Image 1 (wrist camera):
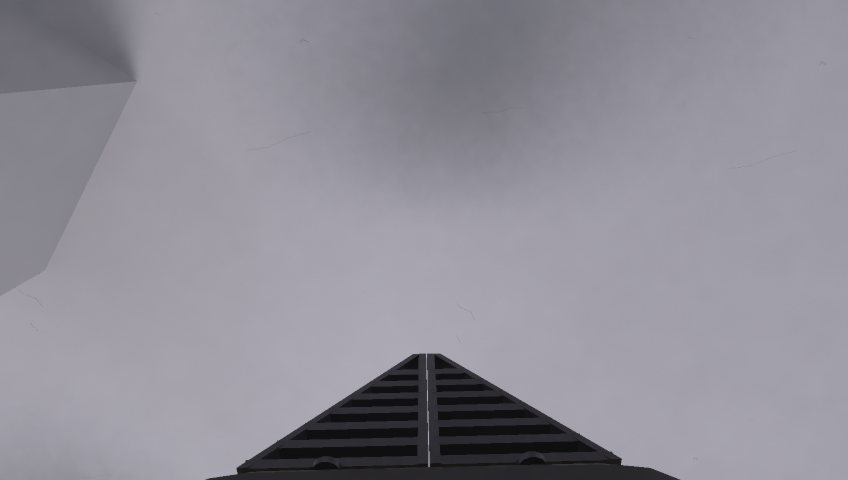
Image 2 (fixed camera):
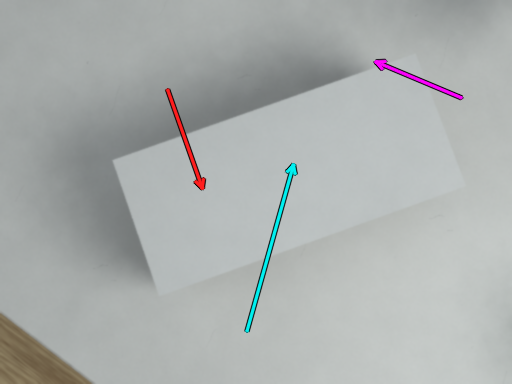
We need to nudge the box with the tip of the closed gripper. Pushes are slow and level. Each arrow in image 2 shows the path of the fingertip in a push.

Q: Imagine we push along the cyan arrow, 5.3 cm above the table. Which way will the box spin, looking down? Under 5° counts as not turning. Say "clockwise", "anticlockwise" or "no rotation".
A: no rotation
